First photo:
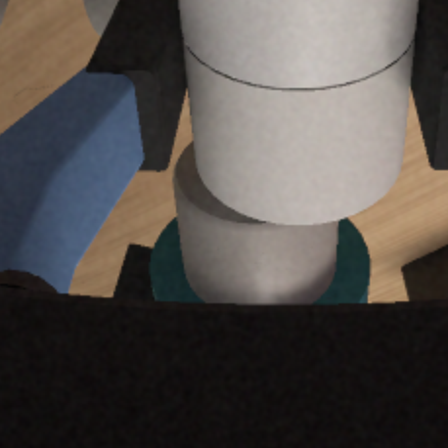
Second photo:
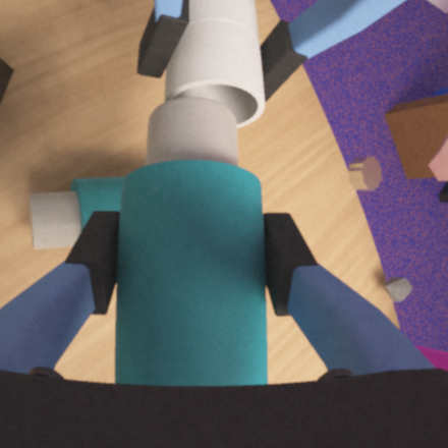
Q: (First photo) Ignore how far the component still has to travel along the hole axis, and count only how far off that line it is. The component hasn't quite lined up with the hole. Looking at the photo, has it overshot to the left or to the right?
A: It has overshot to the left.
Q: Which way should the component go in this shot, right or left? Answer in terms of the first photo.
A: It should go right.
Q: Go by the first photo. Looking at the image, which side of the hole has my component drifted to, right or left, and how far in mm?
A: Left, 7.1 mm
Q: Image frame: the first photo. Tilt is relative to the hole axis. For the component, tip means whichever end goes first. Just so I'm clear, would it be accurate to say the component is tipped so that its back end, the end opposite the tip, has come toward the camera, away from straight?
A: Yes
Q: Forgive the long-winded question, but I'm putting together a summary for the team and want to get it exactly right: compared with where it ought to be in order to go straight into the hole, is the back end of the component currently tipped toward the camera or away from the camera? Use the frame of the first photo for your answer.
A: Toward
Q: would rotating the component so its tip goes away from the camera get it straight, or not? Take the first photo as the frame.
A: no
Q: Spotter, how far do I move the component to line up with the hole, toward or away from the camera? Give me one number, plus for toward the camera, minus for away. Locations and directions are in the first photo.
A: +1.7 mm
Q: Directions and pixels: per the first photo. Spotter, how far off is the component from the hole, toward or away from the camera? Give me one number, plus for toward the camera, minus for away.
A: -1.7 mm
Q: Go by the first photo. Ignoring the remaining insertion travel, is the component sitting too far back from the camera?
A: Yes.
